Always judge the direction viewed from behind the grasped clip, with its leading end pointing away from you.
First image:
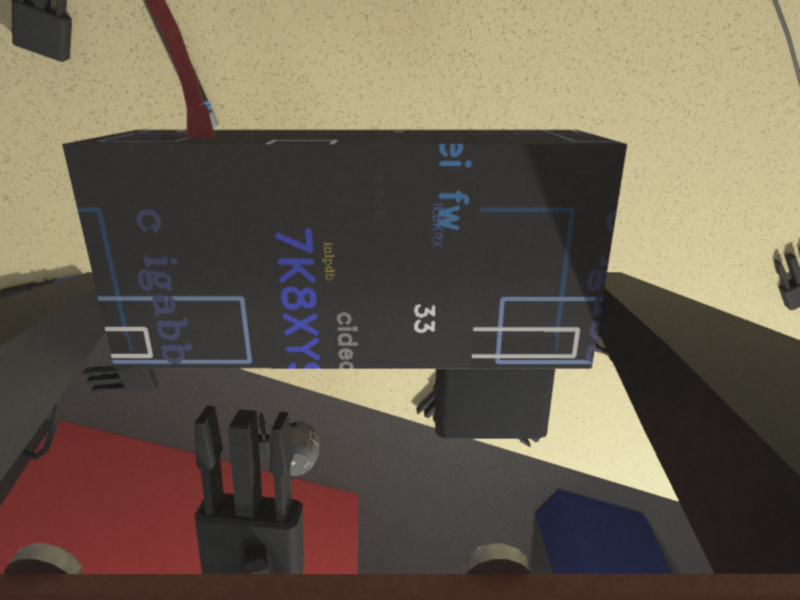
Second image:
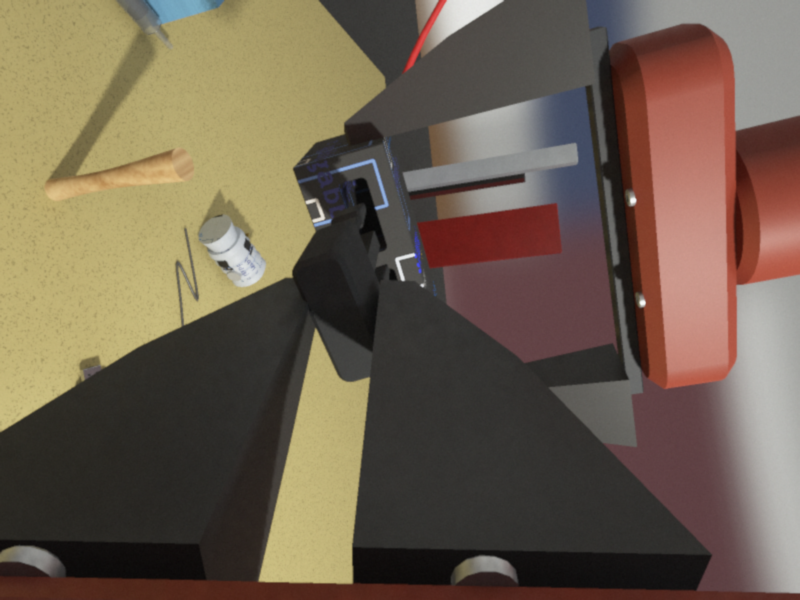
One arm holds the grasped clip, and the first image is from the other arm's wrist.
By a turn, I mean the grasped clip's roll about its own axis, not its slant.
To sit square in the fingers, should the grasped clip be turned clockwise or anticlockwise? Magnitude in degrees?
clockwise, 21 deg
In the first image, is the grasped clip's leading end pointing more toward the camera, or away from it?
toward
